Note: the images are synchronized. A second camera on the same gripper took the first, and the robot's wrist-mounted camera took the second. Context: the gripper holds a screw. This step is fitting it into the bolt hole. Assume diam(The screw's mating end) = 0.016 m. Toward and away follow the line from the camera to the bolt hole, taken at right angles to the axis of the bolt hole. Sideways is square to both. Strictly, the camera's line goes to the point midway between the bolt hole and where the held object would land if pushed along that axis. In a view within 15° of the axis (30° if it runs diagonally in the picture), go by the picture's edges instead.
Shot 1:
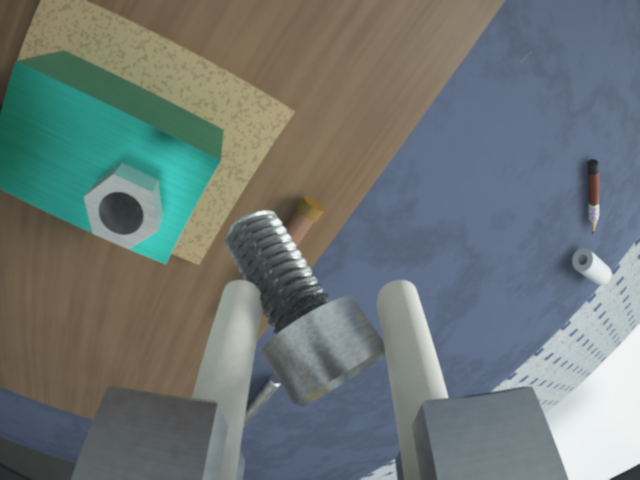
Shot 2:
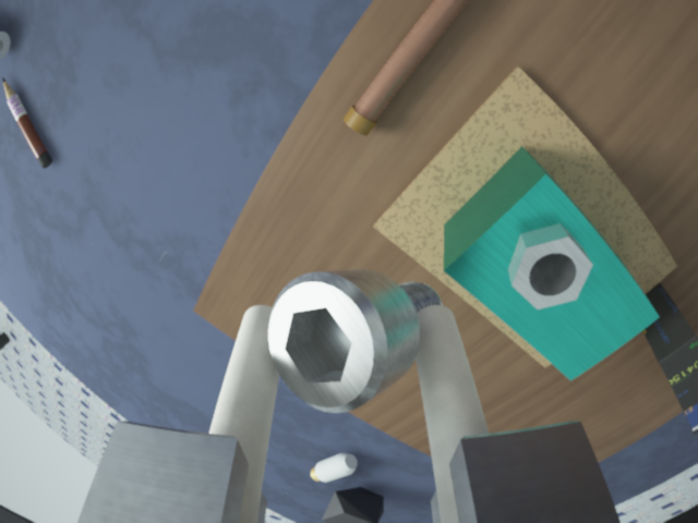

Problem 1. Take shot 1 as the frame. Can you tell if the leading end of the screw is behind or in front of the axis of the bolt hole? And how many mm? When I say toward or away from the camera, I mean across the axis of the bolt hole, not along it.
in front, 20.1 mm

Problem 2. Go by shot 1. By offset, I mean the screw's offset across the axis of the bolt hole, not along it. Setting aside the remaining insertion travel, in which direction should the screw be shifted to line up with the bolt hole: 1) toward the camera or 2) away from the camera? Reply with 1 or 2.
2

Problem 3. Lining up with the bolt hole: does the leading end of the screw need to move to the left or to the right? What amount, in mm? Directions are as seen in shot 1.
left, 39.0 mm

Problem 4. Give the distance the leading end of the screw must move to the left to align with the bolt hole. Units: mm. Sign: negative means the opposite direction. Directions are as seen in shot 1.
39.0

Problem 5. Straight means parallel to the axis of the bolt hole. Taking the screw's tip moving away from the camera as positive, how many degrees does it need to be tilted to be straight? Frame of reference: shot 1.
16°

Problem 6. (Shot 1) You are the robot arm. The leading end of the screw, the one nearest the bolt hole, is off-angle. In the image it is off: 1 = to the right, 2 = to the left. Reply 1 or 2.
2
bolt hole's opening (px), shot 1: [120, 214]
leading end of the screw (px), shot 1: [250, 228]
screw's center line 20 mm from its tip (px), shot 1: [287, 291]
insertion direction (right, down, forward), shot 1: [-0.23, -0.55, 0.80]
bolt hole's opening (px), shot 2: [552, 275]
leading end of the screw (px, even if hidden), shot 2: [416, 310]
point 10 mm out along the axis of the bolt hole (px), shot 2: [559, 292]
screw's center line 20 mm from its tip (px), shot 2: [383, 322]
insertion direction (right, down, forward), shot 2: [0.23, -0.50, 0.83]
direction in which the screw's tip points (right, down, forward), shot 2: [0.52, -0.02, 0.85]
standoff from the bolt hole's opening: 23.8 mm
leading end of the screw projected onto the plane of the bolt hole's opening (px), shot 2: [422, 265]
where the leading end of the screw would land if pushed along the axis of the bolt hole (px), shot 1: [246, 189]
